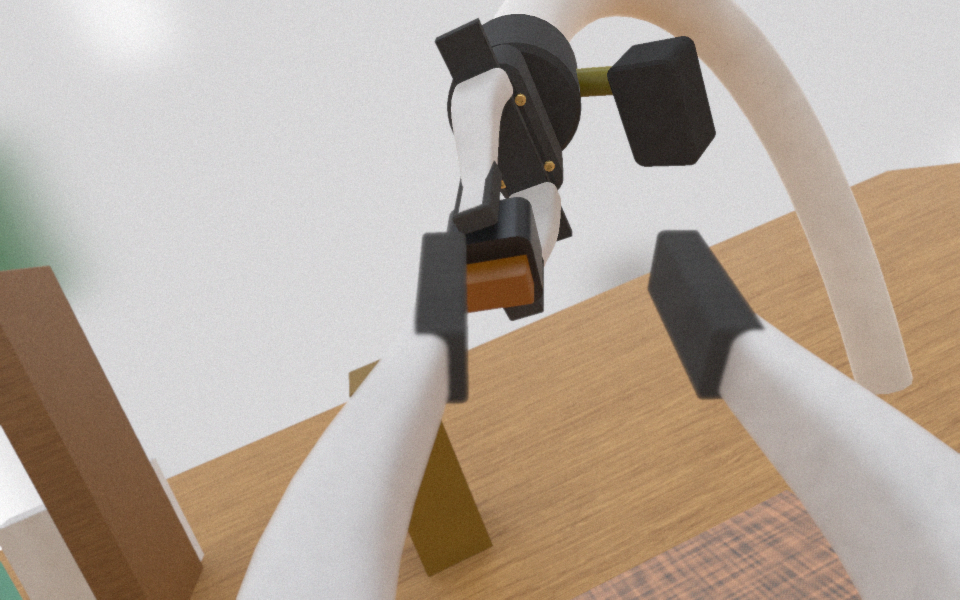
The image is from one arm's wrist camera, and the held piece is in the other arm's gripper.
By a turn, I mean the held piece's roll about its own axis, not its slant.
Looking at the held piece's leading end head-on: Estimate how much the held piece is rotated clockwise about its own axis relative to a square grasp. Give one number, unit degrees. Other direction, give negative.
10.7
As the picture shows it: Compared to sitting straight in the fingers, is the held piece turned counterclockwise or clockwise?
Clockwise
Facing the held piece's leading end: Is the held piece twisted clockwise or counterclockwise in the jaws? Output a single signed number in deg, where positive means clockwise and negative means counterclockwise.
10.7
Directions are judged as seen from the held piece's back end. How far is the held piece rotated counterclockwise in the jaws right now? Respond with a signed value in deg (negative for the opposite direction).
10.7
